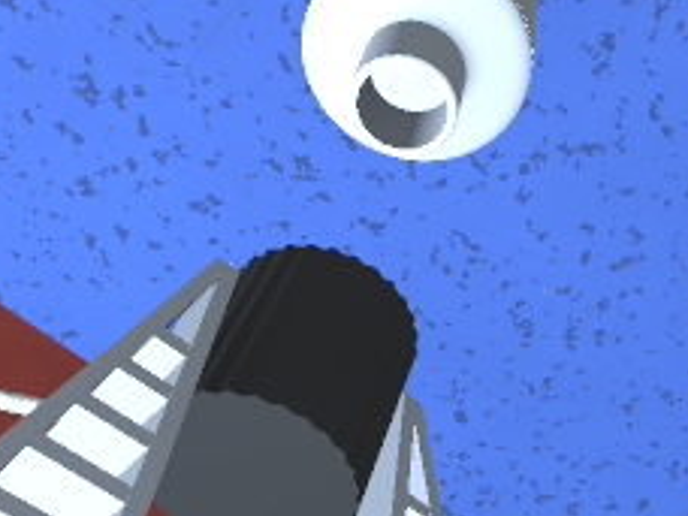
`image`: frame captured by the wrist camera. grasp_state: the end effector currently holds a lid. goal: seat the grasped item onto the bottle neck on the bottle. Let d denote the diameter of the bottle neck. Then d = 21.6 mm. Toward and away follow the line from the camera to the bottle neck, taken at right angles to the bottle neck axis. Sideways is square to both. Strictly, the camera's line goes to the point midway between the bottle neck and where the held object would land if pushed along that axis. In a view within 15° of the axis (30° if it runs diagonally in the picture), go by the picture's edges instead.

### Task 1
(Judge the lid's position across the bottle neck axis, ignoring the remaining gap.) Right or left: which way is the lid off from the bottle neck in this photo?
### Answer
It's off to the left.
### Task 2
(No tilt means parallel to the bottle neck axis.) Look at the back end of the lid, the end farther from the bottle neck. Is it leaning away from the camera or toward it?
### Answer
Away
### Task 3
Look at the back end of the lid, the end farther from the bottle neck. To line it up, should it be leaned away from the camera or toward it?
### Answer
Toward it
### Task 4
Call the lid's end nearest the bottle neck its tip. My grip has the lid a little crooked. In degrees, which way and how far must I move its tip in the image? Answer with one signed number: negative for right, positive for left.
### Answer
5.6°
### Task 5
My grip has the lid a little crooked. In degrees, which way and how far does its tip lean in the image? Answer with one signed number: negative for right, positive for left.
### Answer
-5.6°
